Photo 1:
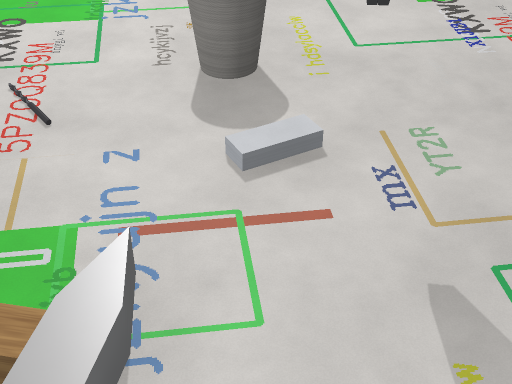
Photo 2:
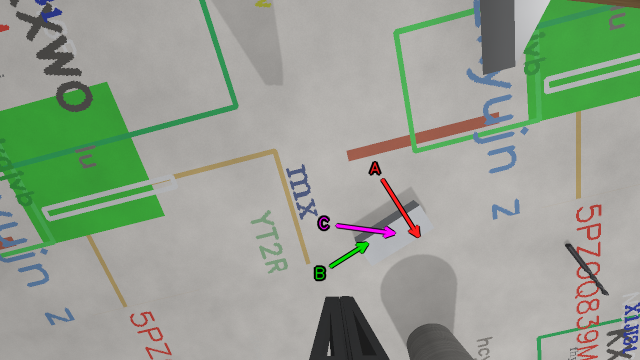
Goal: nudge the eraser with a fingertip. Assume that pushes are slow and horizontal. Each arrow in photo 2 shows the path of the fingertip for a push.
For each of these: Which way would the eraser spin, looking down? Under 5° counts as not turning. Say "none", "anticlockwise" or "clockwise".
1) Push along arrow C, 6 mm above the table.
anticlockwise
